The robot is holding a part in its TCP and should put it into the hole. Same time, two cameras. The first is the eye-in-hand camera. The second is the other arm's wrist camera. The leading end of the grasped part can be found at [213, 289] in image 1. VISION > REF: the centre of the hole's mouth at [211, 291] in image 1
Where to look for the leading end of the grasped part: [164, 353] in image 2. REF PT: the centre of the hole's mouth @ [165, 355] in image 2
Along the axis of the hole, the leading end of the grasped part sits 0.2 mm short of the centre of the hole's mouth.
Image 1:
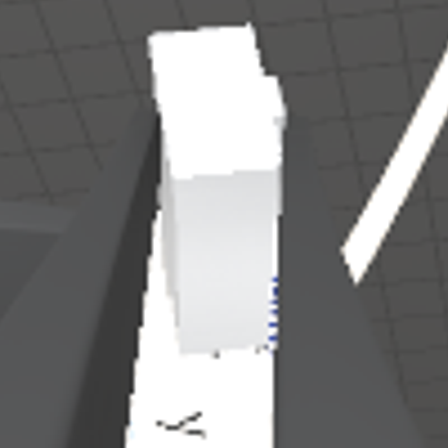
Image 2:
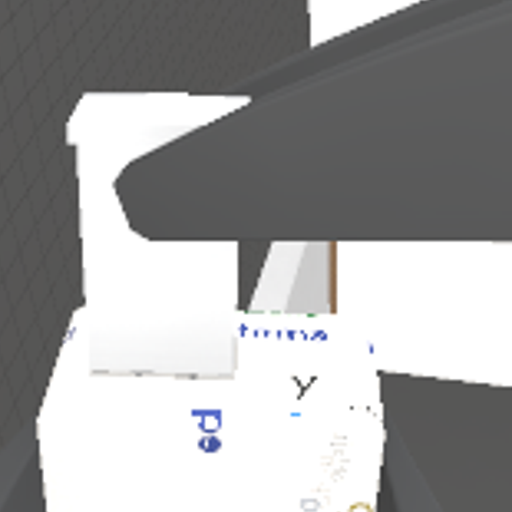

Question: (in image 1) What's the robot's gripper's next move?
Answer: It's lined up and straight, so push it straight in.

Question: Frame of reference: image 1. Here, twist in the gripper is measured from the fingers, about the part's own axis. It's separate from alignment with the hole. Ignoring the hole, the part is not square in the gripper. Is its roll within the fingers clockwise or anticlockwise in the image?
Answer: Anticlockwise

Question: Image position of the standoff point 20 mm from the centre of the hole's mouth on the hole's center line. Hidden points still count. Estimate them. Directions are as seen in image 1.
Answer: [212, 158]

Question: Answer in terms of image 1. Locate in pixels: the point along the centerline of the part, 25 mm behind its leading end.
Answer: [213, 117]

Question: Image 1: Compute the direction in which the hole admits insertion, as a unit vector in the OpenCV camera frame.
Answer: [-0.01, 0.66, 0.75]

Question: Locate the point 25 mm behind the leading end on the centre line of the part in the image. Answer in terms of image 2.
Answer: [161, 133]

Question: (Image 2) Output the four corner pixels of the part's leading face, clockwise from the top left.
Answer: [101, 331], [236, 336], [232, 377], [89, 372]

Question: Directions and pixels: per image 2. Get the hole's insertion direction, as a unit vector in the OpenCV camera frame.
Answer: [-0.02, 0.80, 0.60]

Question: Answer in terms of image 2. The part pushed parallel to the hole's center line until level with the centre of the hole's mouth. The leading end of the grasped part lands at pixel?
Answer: [164, 355]

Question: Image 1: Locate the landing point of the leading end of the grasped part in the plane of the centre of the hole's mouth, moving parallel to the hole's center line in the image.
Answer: [213, 290]
